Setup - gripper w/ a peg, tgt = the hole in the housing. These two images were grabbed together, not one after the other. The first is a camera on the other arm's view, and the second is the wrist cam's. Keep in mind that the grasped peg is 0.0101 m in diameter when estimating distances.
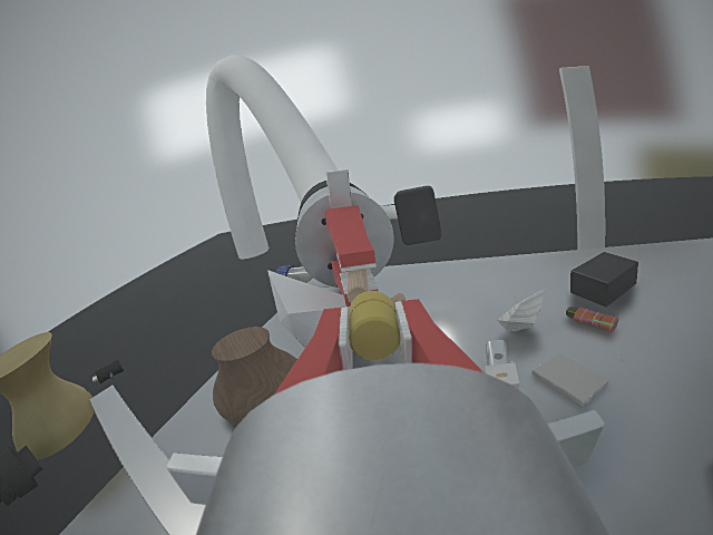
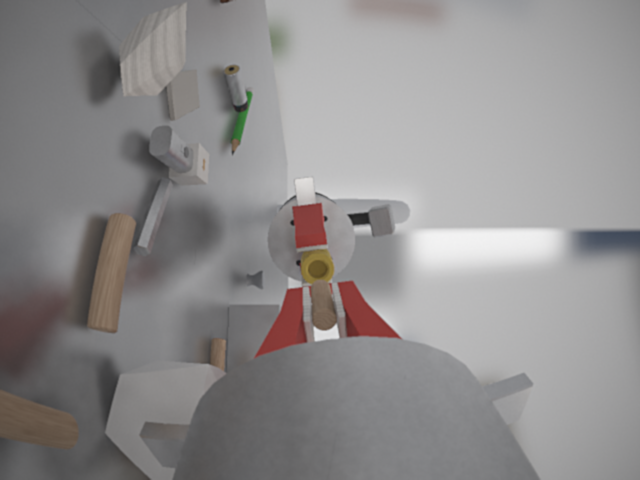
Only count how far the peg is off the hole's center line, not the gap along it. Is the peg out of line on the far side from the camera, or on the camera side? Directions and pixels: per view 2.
On the far side from the camera, 6 mm.
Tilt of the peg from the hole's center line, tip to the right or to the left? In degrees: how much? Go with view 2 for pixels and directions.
0°
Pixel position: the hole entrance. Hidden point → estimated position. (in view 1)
[371, 310]
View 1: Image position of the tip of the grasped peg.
[358, 296]
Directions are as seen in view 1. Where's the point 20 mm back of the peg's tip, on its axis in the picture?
[357, 280]
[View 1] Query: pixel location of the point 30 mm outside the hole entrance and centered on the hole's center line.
[369, 283]
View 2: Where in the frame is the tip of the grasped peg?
[320, 288]
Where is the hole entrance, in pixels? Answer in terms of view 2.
[317, 269]
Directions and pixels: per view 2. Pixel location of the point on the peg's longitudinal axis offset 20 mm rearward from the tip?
[322, 303]
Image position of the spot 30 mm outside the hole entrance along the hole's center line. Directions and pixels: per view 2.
[320, 287]
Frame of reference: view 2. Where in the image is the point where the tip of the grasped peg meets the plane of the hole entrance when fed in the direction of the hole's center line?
[319, 279]
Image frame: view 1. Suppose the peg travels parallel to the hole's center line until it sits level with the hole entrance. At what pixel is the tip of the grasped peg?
[358, 312]
